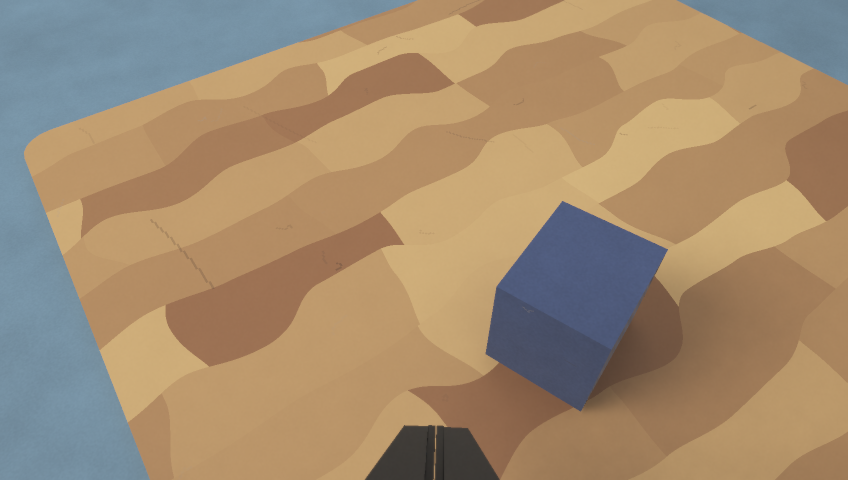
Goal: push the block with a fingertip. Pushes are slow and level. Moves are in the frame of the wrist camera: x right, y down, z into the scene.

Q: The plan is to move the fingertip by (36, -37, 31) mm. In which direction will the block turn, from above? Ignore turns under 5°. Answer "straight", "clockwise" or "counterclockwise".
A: clockwise

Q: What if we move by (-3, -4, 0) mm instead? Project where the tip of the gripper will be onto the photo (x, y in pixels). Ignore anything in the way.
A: (422, 415)

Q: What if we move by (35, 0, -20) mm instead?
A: (620, 468)

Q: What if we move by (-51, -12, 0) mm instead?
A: (210, 381)

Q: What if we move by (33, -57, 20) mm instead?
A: (558, 192)
